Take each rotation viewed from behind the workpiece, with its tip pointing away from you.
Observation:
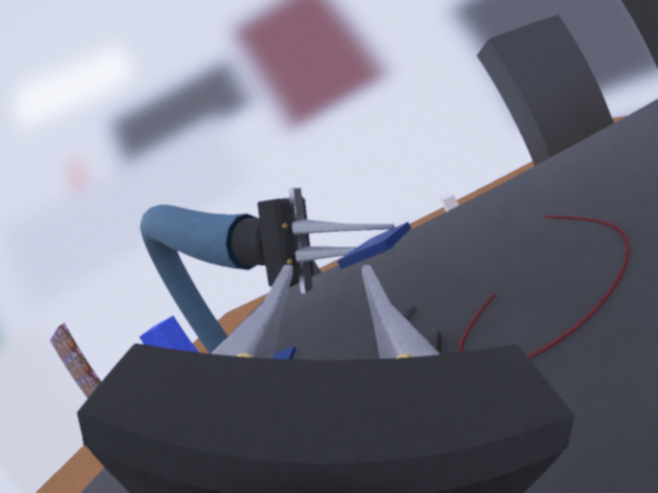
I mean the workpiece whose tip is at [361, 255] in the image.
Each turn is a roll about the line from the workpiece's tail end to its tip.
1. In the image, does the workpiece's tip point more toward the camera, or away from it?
toward
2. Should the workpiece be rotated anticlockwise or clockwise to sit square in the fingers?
anticlockwise
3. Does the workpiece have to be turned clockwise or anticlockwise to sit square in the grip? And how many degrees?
anticlockwise, 20.8°
